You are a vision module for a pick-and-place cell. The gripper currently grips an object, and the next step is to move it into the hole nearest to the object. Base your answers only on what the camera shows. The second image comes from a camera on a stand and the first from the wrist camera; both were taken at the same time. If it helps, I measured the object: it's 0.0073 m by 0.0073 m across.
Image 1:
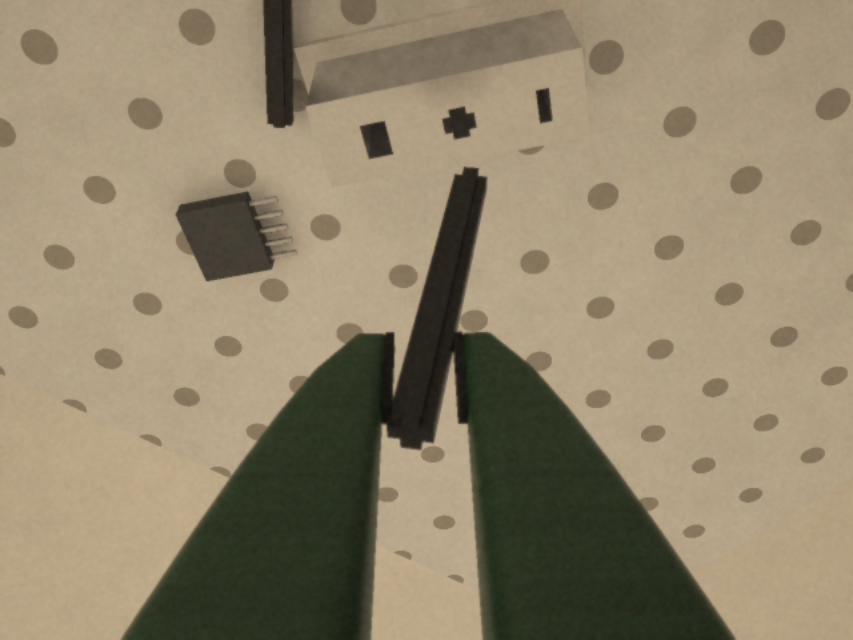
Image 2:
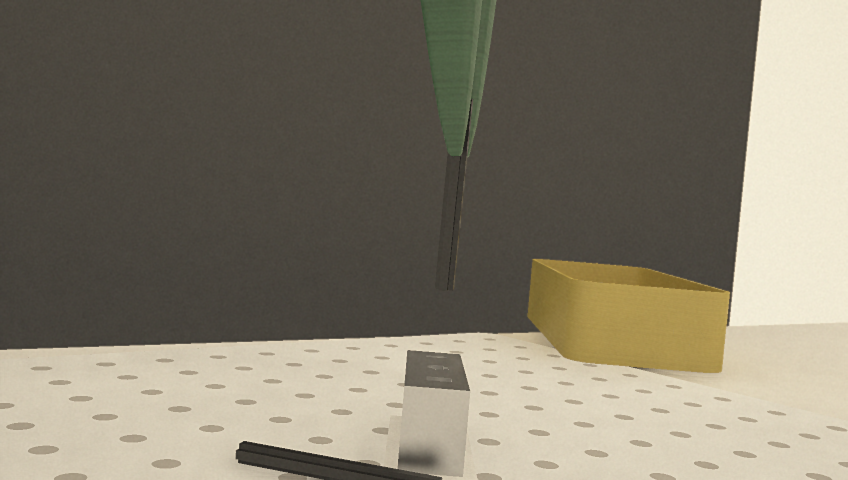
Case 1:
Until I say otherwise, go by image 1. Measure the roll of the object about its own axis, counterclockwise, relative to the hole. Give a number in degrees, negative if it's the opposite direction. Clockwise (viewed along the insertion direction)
-12
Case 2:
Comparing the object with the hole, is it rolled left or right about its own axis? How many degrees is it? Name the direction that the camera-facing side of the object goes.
12° right
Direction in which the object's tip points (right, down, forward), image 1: [0.17, -0.64, 0.75]
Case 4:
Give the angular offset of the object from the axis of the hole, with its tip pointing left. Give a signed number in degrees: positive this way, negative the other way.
-11
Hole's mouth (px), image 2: [437, 367]
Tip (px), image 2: [444, 289]
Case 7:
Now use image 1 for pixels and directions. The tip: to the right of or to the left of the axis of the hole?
Right
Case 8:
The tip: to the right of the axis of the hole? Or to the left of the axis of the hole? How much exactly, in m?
0.0010 m right
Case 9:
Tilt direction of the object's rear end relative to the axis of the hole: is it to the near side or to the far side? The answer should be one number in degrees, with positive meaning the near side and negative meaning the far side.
-1
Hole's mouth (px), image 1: [459, 123]
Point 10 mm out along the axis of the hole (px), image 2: [439, 342]
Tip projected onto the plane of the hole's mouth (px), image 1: [463, 122]
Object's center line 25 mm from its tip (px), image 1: [455, 245]
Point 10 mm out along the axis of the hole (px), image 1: [461, 140]
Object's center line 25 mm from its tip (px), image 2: [450, 227]
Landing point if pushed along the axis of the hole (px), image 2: [437, 366]
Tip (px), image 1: [471, 181]
